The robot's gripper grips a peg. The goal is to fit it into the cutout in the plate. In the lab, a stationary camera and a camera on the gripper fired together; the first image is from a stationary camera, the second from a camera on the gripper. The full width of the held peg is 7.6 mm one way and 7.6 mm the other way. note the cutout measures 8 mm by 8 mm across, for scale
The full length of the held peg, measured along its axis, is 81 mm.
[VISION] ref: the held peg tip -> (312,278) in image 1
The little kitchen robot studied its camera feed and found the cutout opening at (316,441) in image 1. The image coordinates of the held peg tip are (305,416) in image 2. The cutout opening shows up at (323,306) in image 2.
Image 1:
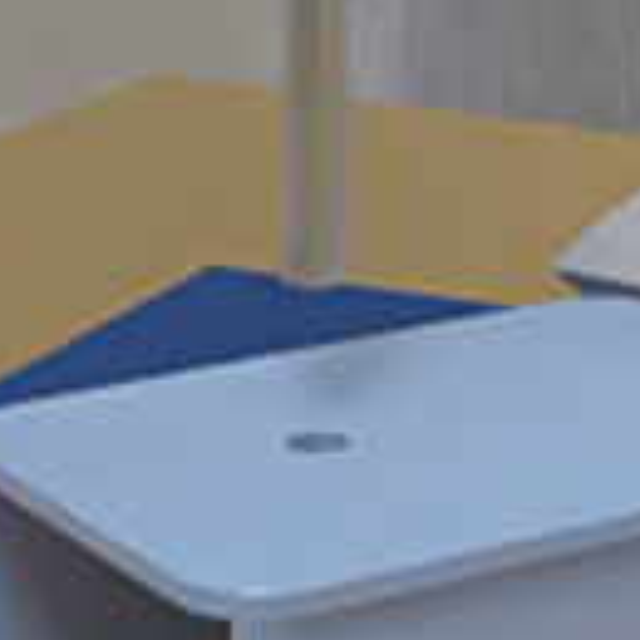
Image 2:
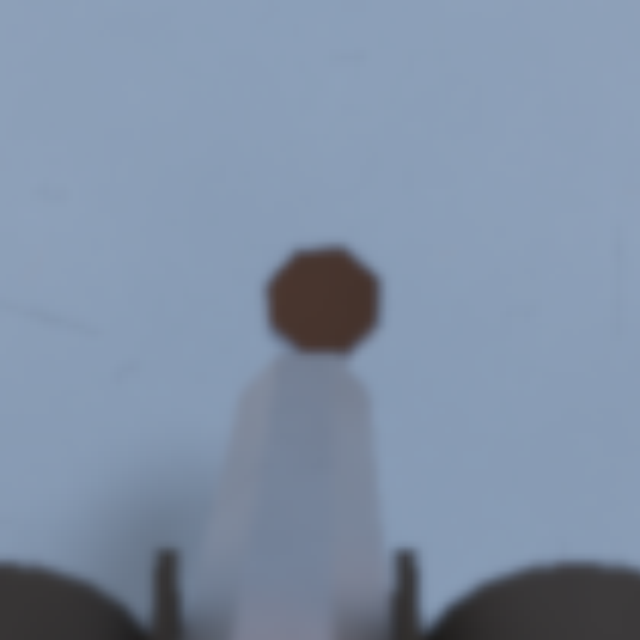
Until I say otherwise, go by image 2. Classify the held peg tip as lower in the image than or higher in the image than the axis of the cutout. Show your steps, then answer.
Tip at (305,416), cutout at (323,306)
Gap along the axis ≈ 20.1 mm
Pushed straight in, it lands at (305,355)
Its miss has a component of 49.4 px down in the image
Scale that way ≈ 14.35 px/mm
Offset = 49.4 / 14.35 = 3.4 mm
Answer: Lower
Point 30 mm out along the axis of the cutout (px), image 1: (316,210)
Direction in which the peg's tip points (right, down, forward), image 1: [-0.04, 0.97, 0.23]
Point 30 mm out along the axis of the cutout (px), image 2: (327,392)
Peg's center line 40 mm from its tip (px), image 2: (291,619)
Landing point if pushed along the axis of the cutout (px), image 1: (312,431)

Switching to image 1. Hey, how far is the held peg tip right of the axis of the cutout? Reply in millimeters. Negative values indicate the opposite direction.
-0.5

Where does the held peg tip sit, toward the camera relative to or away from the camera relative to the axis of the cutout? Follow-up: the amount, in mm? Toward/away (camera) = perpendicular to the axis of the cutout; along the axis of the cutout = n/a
Away, 3.6 mm

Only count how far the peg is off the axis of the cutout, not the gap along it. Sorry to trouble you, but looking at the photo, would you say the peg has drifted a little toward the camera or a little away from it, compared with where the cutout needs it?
away
